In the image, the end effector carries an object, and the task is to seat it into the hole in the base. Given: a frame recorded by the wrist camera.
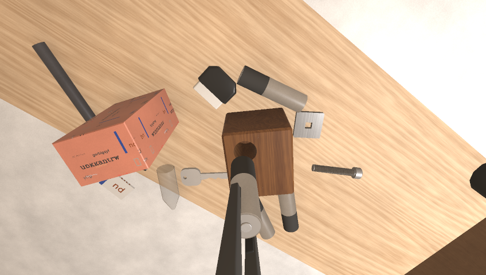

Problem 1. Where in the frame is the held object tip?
(242, 166)
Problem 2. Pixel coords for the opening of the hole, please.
(245, 151)
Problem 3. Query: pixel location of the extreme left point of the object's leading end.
(230, 166)
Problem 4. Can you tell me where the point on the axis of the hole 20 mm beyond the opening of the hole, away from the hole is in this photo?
(245, 163)
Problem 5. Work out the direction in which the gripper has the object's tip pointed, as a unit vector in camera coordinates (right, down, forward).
[-0.03, -0.40, 0.91]
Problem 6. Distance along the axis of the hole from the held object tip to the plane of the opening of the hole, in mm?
18.6 mm
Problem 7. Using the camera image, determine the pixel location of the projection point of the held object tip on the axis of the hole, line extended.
(245, 162)
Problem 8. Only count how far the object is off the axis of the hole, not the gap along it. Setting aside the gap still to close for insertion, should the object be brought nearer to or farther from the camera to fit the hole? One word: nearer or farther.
nearer
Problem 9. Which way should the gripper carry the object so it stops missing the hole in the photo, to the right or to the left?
It should carry it to the right.
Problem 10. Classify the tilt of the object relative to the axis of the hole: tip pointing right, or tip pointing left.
left
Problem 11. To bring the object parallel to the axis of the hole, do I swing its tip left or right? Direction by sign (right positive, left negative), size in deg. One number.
2
